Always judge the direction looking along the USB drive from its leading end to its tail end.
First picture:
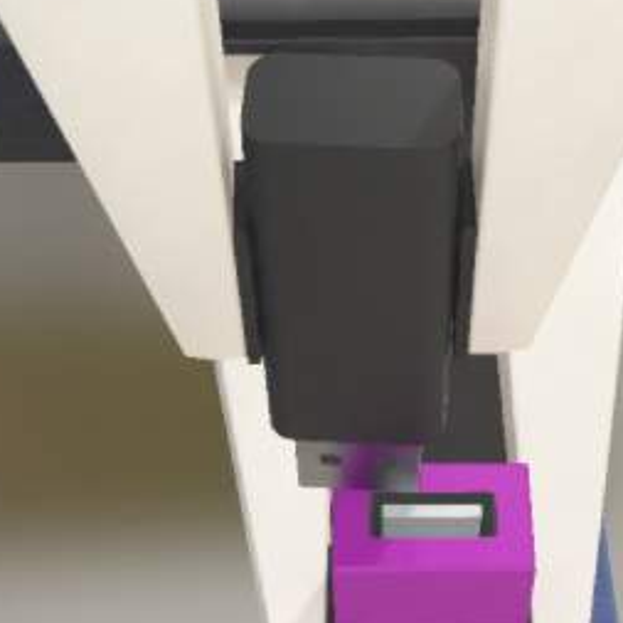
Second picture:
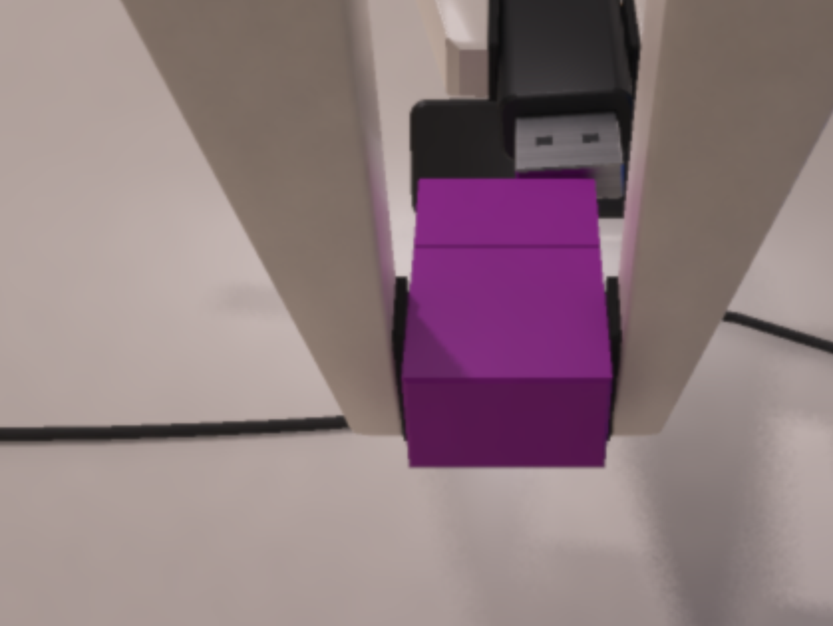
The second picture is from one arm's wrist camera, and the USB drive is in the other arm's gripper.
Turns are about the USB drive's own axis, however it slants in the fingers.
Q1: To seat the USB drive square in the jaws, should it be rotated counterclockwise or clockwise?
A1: clockwise
